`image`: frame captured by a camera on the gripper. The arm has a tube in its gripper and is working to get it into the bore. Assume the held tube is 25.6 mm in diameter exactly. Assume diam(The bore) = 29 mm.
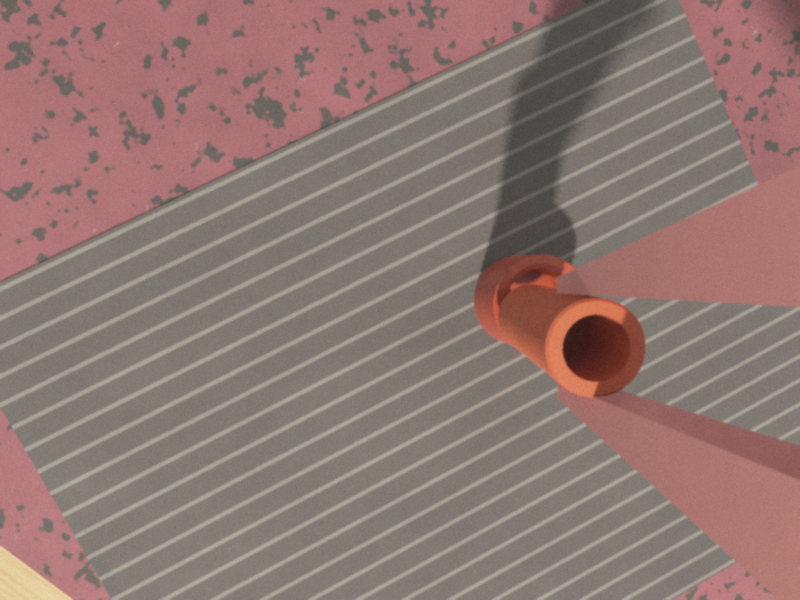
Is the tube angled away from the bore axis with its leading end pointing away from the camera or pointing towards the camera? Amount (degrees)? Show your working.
If it were straight, the tube would be seen about 19° from end-on
It's seen about 13° from end-on
Its back end leans 19 - 13 = 6° towards the camera, so its leading end points away from the camera
=> away, 6°
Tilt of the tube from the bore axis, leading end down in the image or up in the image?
up
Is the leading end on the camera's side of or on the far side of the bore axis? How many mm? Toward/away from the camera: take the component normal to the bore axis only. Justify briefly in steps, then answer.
Leading end at x=531, y=317, bore at x=542, y=304
Gap along the axis ≈ 10.7 mm
Pushed straight in, it lands at x=522, y=315
Its miss has a component of 17.2 px towards the camera
Scale that way ≈ 2.4 px/mm
Offset = 17.2 / 2.4 = 7.2 mm
=> camera's side, 7.2 mm
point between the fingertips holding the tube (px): x=570, y=336
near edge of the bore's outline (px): x=508, y=297
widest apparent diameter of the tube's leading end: 67 px
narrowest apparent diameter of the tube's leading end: 65 px
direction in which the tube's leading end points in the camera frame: [0.00, -0.06, 1.00]
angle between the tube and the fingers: 12°
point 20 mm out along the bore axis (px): x=560, y=307
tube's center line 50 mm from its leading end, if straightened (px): x=585, y=330
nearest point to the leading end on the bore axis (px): x=551, y=306
